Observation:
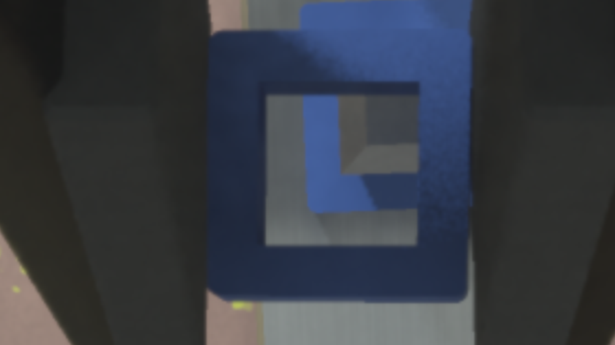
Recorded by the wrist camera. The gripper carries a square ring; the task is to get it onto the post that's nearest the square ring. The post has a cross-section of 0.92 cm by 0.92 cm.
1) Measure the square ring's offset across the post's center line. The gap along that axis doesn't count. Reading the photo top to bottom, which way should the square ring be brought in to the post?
Toward the top

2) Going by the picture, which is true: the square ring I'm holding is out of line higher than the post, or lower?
lower

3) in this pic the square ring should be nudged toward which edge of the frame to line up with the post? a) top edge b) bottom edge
a

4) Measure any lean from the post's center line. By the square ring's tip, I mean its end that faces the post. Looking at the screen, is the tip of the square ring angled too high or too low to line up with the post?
Too low

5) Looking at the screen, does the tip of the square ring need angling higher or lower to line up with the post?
Higher

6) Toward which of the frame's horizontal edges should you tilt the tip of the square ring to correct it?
Toward the top edge

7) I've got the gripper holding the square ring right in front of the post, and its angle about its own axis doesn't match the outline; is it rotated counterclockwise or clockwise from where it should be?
It's rotated 2° clockwise from where it should be.

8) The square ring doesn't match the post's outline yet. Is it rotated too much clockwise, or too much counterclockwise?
It's rotated too much clockwise.

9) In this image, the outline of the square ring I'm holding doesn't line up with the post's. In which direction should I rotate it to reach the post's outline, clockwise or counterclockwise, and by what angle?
Counterclockwise, 2°.

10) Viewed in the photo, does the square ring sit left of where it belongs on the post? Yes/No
Yes

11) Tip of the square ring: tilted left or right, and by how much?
Right by 3°

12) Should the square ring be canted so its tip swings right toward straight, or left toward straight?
Left

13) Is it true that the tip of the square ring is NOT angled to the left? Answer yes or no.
yes
